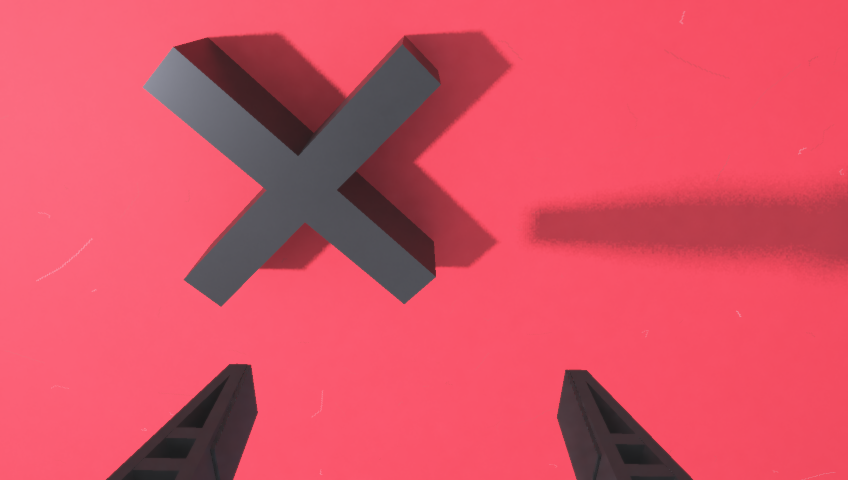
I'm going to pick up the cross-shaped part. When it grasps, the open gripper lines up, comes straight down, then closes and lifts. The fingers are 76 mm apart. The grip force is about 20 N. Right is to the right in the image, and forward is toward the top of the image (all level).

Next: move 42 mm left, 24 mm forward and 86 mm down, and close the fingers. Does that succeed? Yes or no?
Yes
